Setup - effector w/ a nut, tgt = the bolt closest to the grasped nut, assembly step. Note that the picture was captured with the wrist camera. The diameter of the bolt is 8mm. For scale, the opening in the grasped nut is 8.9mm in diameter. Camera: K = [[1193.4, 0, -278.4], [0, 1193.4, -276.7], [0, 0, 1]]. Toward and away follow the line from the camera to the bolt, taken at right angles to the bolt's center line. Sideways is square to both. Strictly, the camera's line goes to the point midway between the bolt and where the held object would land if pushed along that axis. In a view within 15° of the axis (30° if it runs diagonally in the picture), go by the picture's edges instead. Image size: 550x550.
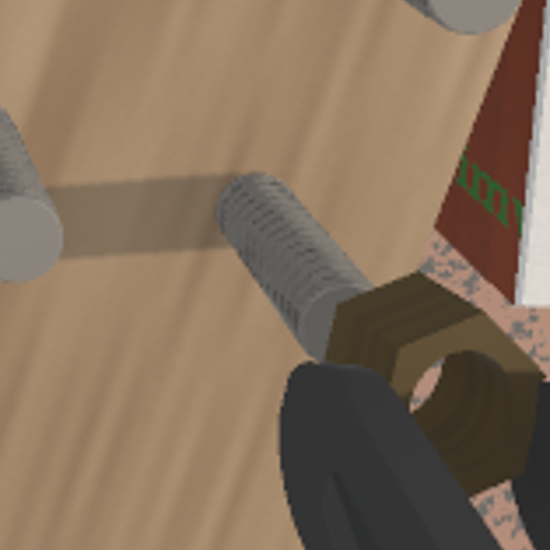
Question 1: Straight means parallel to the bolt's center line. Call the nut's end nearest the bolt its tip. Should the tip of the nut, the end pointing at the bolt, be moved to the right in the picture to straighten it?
Yes
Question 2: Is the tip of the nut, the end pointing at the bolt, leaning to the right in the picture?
No
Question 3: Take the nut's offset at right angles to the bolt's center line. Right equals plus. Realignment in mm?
-1.3 mm
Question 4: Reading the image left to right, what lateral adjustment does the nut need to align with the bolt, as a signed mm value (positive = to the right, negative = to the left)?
-1.3 mm
